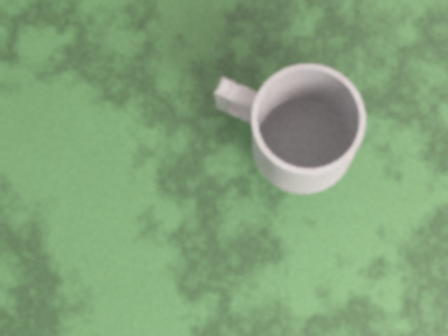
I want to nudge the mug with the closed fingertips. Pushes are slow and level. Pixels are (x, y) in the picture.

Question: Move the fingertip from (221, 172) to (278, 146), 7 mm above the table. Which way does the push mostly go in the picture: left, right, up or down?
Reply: right

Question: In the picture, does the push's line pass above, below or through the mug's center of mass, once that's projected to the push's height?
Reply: Through it

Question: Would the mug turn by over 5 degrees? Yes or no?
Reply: No
